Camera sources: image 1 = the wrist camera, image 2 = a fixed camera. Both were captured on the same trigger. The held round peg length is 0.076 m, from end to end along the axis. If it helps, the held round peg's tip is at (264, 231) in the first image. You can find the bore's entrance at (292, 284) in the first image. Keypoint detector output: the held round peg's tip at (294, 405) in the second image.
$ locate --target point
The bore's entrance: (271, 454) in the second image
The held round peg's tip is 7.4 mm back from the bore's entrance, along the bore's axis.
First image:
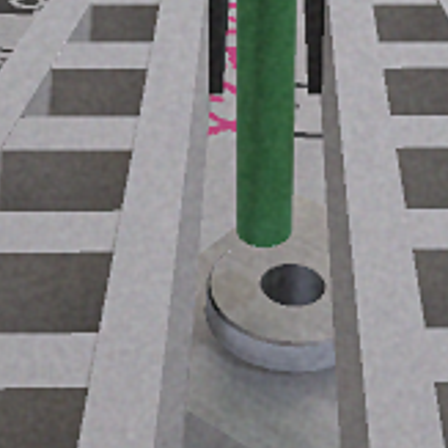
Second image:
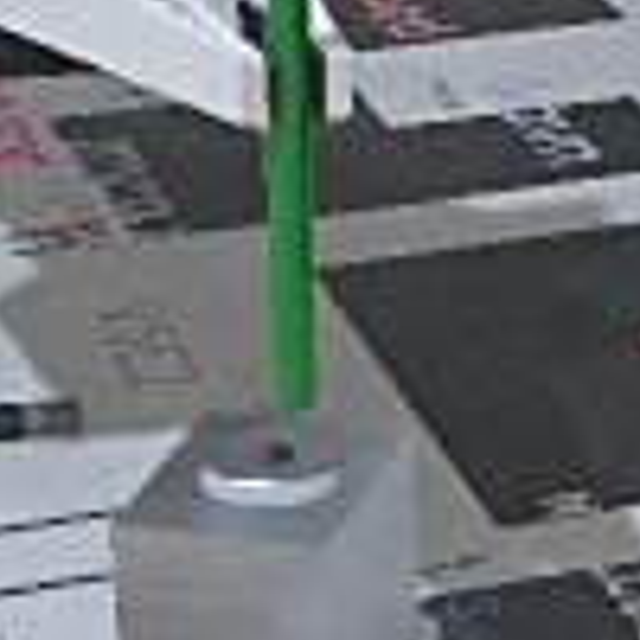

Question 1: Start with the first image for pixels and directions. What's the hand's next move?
Swing the held round peg's back end 3° right and 5° farther from the camera, pivoting on its lower end. Shift the held round peg 4.1 mm right. Then guide it straight in.
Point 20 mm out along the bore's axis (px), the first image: (305, 140)
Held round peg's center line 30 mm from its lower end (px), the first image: (266, 16)
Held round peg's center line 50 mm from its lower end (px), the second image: (289, 88)
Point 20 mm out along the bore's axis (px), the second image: (264, 334)
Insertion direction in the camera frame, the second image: [0.00, 0.93, 0.38]
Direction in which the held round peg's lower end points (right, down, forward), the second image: [-0.02, 0.96, 0.28]
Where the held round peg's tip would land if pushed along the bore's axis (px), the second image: (296, 449)
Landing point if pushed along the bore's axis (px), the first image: (260, 283)
